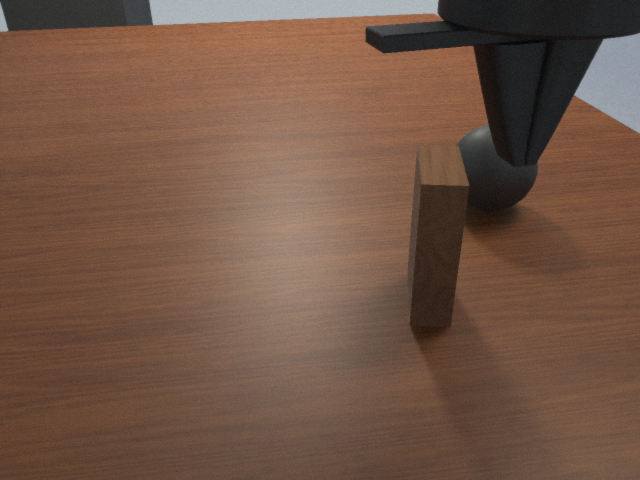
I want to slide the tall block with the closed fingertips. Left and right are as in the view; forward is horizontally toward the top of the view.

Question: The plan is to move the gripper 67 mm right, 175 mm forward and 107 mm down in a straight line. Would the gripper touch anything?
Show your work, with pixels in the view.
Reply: Path of the gripper's tip: (515, 160) to (515, 196)
Height above the table: 104 mm to -3 mm
After 144 mm, a finger hits the ball at (515, 182).
Answer: Yes
